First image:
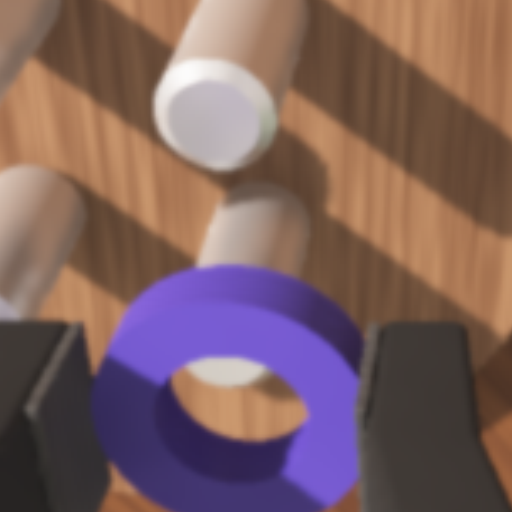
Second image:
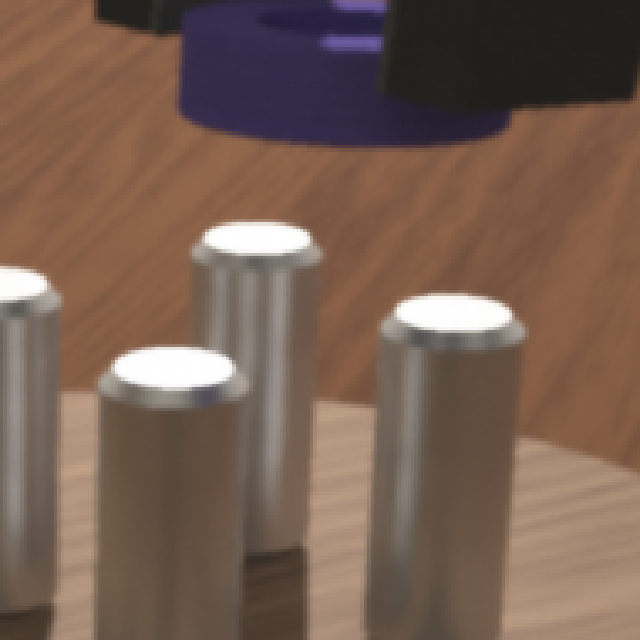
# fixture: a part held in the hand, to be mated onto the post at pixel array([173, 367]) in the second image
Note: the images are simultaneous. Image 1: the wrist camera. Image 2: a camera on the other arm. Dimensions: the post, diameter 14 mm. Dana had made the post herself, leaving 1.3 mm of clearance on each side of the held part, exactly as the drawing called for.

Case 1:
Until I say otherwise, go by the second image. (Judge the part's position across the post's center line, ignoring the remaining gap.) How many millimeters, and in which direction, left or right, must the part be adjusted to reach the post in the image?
14.4 mm, left
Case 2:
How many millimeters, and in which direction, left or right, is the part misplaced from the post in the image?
14.4 mm, right
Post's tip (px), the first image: (225, 352)
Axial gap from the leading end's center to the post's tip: 22.9 mm
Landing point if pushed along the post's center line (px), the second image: (329, 363)
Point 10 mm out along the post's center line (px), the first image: (212, 399)
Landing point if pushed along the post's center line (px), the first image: (274, 271)
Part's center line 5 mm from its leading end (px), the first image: (237, 404)
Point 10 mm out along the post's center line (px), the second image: (176, 262)
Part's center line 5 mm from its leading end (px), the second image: (346, 61)
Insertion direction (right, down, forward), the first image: [-0.01, -0.60, 0.80]
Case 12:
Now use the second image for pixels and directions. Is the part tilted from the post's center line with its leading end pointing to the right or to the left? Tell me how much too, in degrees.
2° left
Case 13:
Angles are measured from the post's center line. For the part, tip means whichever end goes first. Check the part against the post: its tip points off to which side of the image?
Left
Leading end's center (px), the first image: (245, 379)
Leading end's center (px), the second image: (341, 117)
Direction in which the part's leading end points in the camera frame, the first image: [0.00, -0.55, 0.83]
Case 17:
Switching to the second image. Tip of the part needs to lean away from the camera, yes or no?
Yes
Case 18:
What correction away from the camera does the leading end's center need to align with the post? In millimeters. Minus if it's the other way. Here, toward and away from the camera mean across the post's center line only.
-2.4
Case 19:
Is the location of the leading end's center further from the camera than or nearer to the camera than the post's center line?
Further
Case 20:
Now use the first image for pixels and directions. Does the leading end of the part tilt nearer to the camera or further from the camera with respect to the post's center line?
Further
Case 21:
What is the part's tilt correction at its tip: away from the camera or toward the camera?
The tip needs 3° toward the camera.
